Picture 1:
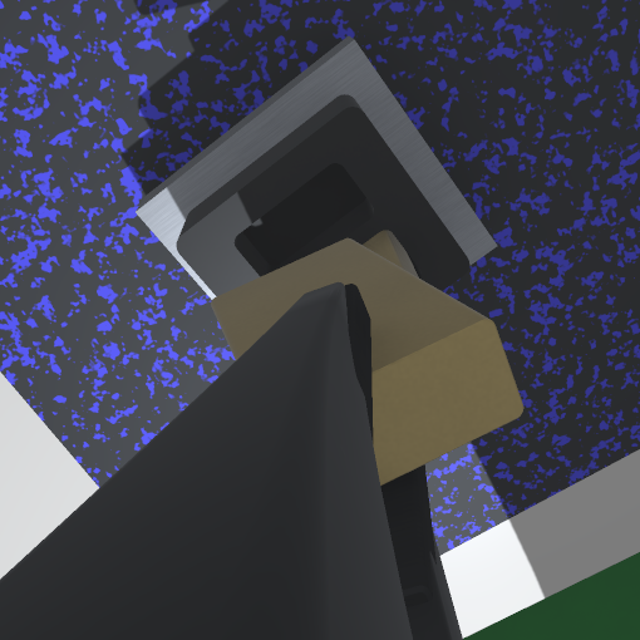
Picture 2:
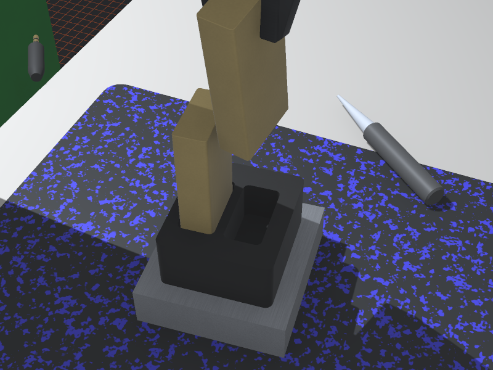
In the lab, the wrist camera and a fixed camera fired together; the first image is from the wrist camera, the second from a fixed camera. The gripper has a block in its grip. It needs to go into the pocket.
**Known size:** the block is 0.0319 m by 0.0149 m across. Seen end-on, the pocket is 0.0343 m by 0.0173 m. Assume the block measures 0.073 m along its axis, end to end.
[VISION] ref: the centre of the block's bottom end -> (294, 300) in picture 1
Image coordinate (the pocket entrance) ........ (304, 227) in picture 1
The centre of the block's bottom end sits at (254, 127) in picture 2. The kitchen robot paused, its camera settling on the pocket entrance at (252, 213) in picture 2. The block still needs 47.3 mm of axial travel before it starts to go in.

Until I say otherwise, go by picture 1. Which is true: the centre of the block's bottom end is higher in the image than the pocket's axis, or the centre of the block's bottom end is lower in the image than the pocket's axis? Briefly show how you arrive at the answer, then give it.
Leading end at (294, 300), pocket at (304, 227)
Gap along the axis ≈ 47.3 mm
Pushed straight in, it lands at (291, 239)
Its miss has a component of 11.9 px down in the image
Scale that way ≈ 3.82 px/mm
Offset = 11.9 / 3.82 = 3.1 mm
So: Lower
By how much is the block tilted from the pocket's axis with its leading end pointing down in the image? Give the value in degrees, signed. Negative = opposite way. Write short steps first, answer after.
Leading end at (294, 300)
50 mm back along its center line: (356, 368)
If it were straight, that would be at (300, 408)
The difference has a component of 34.1 px up in the image
At about 5.95 px/mm, that's 34.1 / 5.95 = 5.7 mm
Its tail end leans asin(5.7 / 50) = 7° that way, so its leading end points down in the image
So: 7
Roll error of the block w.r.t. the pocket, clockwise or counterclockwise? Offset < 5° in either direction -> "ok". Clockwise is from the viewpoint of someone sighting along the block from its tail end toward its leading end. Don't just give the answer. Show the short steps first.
Across its leading end, its midline runs from (223, 332) to (364, 268)
Matched to the pocket, that would run from (235, 349) to (354, 250)
So it's rolled about 16° clockwise
So: Clockwise
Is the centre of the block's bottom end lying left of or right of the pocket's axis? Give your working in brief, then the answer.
Leading end at (294, 300), pocket at (304, 227)
Gap along the axis ≈ 47.3 mm
Pushed straight in, it lands at (291, 239)
Its miss has a component of 12.7 px left
Scale that way ≈ 3.92 px/mm
Offset = 12.7 / 3.92 = 3.2 mm
So: Left
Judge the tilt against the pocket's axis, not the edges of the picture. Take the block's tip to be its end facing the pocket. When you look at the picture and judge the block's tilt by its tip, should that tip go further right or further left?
The tip should go further right.
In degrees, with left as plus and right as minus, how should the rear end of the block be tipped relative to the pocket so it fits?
+10°
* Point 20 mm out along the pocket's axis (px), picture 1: (306, 248)
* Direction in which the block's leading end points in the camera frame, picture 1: [-0.26, -0.26, 0.93]
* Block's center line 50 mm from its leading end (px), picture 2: (245, 40)
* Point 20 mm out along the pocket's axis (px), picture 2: (252, 182)
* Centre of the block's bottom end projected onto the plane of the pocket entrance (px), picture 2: (253, 206)
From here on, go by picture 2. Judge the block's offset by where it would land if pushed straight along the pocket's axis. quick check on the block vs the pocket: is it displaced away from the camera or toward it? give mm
away from the camera, 4.4 mm
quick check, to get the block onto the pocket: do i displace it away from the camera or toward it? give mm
toward the camera, 4.4 mm
